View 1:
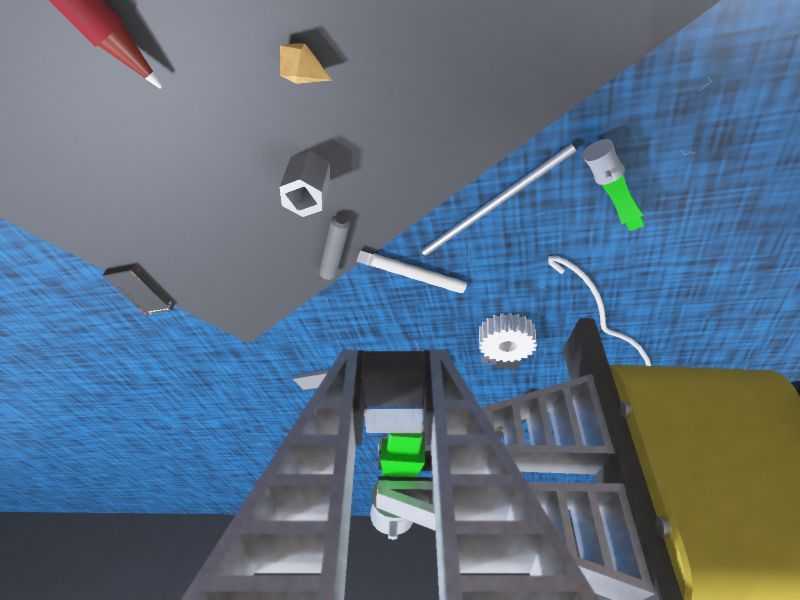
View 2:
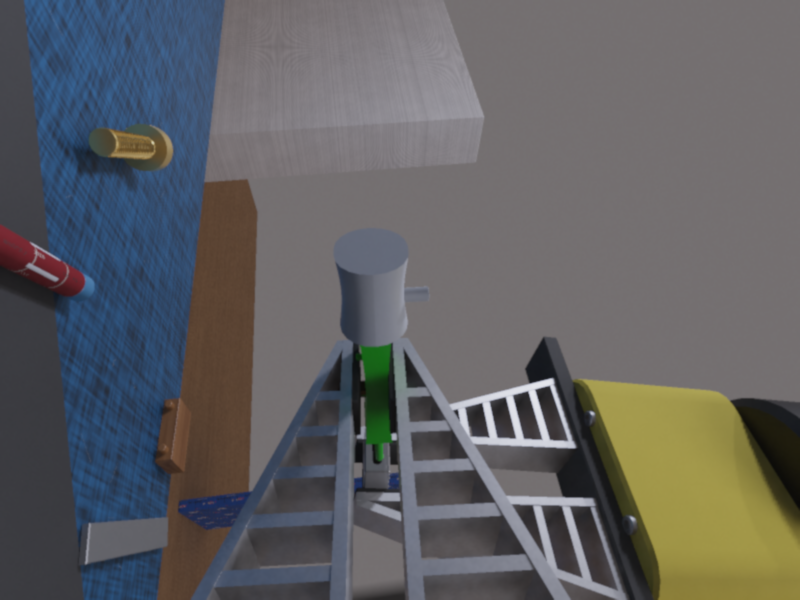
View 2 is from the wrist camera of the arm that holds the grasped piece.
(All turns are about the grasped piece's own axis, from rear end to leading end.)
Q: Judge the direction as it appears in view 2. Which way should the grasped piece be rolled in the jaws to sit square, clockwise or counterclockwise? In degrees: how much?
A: clockwise, 2 deg

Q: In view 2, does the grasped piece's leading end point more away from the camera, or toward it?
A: away

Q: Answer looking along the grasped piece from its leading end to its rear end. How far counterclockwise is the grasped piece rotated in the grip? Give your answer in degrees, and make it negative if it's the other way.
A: -2

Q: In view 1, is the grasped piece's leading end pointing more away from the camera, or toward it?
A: toward
